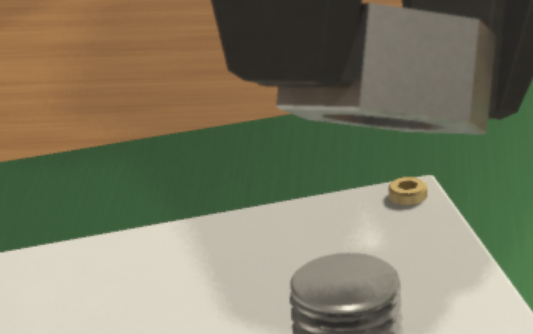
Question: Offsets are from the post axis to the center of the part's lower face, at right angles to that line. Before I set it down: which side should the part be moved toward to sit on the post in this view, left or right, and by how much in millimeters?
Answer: Left, 4.9 millimeters
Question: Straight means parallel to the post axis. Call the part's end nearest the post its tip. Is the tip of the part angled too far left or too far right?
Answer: Too far left
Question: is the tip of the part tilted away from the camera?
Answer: no
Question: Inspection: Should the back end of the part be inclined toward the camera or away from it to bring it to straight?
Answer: The back end should be inclined 30° toward the camera.
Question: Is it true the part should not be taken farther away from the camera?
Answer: No
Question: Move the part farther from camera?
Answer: Yes
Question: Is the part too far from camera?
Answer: No
